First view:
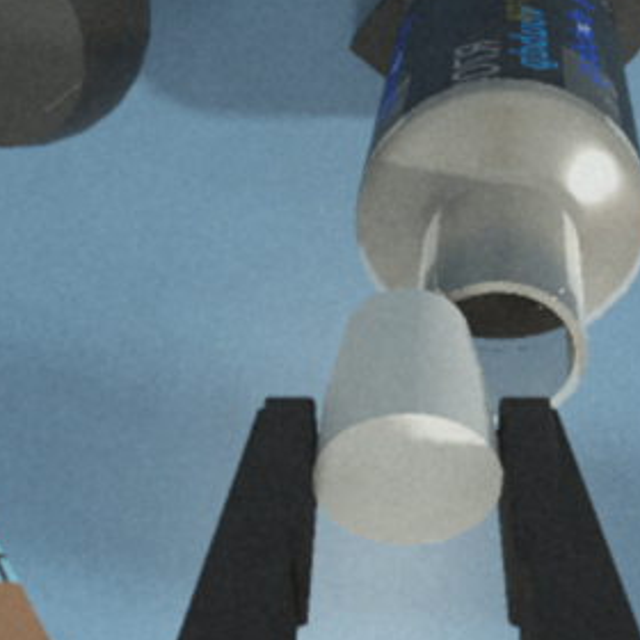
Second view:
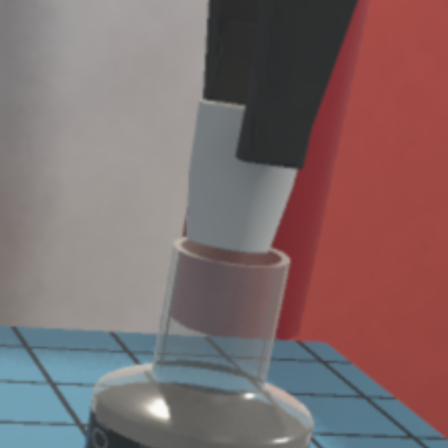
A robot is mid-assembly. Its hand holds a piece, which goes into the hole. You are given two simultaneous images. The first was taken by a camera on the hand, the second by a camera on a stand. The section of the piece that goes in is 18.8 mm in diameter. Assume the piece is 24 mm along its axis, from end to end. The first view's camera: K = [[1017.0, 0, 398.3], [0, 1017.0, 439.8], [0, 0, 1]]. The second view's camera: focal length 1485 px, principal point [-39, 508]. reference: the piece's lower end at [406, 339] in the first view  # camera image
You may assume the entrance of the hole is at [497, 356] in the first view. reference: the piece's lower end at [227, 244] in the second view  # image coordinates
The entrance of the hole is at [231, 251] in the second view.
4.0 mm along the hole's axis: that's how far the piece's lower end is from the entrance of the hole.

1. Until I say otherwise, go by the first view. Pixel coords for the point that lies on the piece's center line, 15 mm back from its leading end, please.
[407, 423]
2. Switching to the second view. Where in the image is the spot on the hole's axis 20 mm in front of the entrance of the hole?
[250, 146]
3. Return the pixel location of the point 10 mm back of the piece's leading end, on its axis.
[238, 189]
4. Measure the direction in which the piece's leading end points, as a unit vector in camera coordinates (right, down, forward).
[-0.14, 0.94, 0.32]
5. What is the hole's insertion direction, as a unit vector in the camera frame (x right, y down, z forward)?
[-0.11, 0.91, 0.40]
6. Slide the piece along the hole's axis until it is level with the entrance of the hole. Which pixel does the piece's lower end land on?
[223, 265]
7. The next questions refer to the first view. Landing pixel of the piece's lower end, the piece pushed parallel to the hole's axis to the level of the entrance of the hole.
[409, 320]
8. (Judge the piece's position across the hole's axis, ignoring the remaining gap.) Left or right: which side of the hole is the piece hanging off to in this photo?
left
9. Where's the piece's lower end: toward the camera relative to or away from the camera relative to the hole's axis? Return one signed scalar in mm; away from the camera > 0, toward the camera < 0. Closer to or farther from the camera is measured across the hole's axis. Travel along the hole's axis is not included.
-5
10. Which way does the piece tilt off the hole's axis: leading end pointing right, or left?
Left
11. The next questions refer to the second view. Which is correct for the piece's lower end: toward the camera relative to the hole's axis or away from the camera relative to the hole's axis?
Toward
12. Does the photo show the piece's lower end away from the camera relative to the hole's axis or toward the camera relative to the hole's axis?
Toward
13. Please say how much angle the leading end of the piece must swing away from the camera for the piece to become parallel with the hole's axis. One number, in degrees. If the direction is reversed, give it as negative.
6
